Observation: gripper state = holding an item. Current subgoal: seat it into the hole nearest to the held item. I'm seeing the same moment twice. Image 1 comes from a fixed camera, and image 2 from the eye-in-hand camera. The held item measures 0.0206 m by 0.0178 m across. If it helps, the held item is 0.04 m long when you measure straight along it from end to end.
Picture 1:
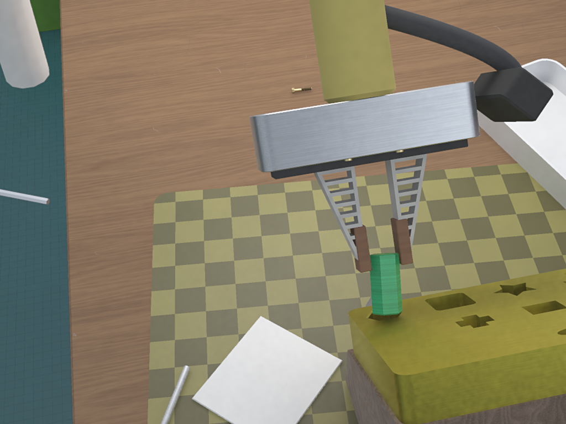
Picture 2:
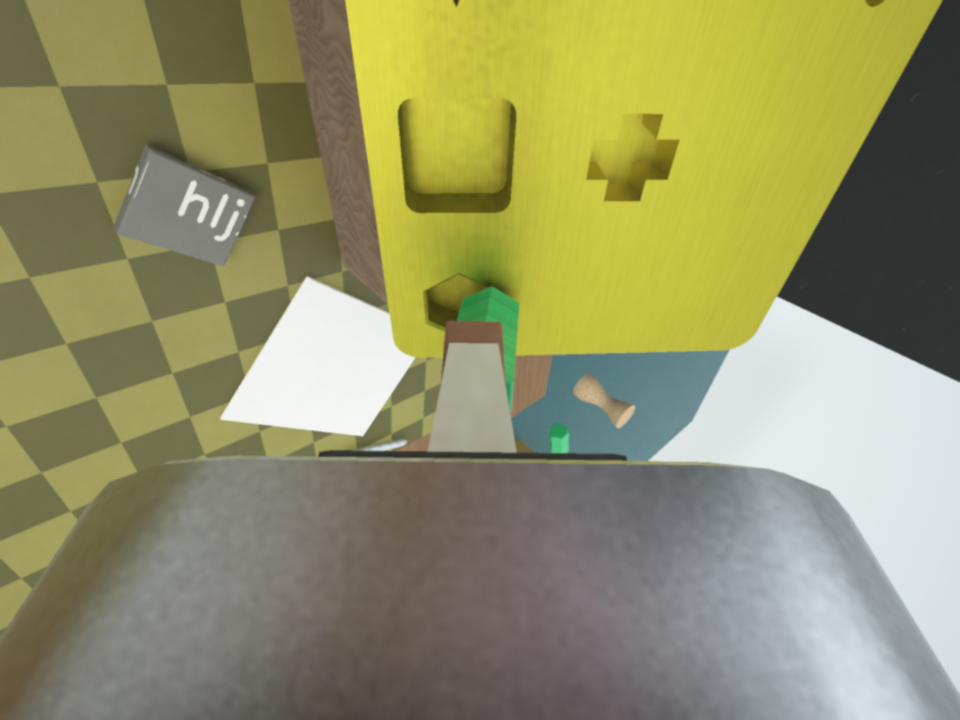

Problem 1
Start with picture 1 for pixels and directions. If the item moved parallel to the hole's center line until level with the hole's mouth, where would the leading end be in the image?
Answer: [388, 318]
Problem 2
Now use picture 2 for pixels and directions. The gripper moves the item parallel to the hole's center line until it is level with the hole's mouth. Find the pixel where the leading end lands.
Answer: [489, 306]
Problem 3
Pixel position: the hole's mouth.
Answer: [459, 307]
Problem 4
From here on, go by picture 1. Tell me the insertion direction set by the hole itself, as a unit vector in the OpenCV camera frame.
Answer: [0.15, 0.97, 0.19]
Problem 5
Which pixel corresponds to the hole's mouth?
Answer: [384, 314]
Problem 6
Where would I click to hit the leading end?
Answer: [387, 313]
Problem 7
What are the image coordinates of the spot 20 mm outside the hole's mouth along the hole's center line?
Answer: [380, 286]
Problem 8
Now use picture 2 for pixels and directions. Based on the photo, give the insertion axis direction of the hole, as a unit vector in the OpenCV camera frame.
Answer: [-0.06, -0.69, 0.72]
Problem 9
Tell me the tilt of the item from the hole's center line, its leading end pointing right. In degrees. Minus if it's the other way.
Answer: 9
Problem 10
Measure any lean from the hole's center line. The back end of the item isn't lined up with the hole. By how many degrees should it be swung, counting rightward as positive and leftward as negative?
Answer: +9°
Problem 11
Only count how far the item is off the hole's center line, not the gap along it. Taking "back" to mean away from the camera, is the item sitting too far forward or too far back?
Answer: too far back
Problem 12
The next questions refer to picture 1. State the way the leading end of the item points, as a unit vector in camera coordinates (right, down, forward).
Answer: [0.06, 1.00, 0.01]
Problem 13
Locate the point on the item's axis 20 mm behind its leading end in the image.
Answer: [385, 283]
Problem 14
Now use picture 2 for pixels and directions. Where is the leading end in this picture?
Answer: [490, 313]
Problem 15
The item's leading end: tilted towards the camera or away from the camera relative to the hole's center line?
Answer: away
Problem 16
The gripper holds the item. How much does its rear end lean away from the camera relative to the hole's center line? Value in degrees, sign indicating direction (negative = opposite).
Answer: -7
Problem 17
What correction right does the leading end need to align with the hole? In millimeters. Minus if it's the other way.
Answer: -9.9
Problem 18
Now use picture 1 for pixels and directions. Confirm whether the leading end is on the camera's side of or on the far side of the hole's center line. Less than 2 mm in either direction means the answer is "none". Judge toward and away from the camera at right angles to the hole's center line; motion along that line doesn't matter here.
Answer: camera's side
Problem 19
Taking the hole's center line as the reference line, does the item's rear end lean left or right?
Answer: right
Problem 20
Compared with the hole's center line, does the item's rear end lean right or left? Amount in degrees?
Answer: 4° right
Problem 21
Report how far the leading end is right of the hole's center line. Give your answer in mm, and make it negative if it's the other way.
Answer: 2.2
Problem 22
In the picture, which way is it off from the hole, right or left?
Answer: right
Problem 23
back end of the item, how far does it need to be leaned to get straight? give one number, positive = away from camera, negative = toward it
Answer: -11°
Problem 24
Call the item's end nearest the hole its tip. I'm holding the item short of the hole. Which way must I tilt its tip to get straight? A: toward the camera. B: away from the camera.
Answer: B
